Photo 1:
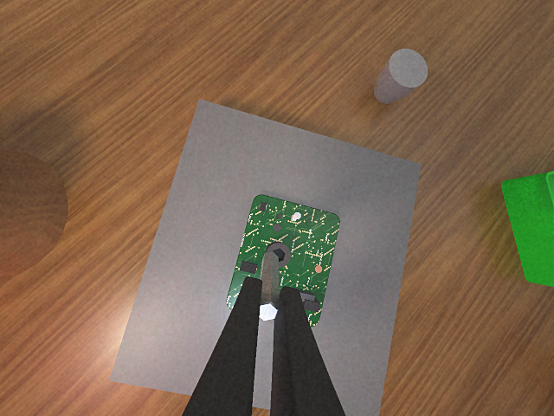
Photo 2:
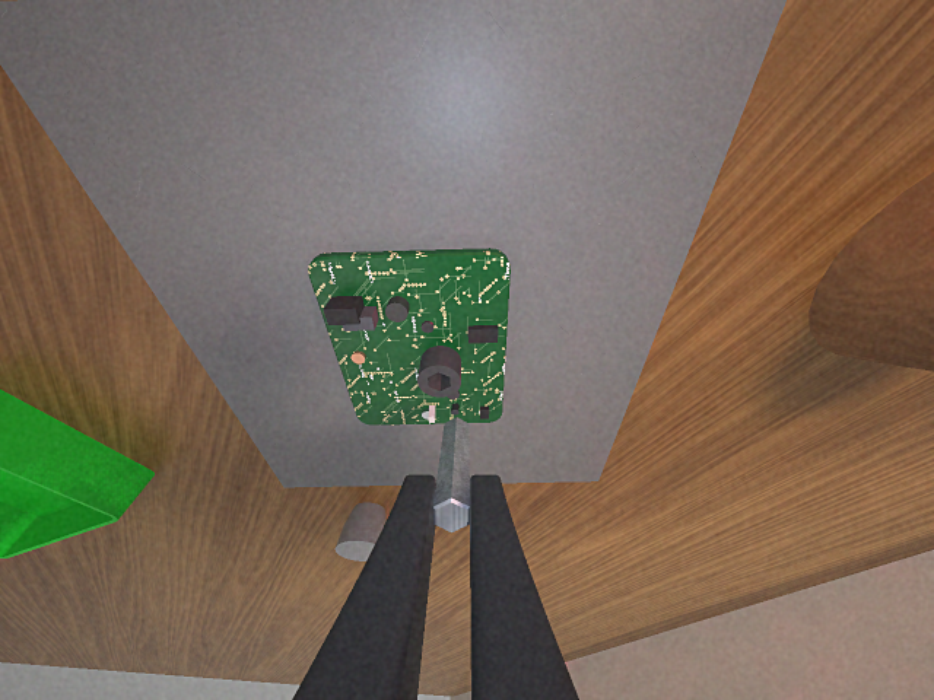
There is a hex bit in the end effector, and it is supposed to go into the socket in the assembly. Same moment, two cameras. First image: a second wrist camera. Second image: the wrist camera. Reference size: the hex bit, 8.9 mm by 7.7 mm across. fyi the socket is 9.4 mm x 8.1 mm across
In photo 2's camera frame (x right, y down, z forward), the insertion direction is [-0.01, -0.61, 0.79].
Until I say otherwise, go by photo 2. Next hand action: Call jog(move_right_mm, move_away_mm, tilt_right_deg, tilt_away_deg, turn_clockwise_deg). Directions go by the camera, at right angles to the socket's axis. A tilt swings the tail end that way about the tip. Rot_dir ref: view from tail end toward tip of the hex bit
jog(-6.8, 0.8, 2, 22, -2)
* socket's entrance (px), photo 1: [278, 255]
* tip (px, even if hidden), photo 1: [270, 258]
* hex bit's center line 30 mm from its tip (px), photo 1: [267, 298]
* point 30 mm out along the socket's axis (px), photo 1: [284, 264]
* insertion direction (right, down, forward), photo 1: [-0.10, 0.09, 0.99]
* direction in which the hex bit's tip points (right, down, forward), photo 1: [0.00, -0.27, 0.96]
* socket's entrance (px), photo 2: [439, 382]
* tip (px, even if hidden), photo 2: [456, 429]
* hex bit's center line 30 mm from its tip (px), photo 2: [452, 494]
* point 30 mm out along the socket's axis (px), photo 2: [433, 451]
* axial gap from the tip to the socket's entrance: 21.8 mm
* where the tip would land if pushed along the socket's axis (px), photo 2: [457, 381]
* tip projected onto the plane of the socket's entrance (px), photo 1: [268, 252]
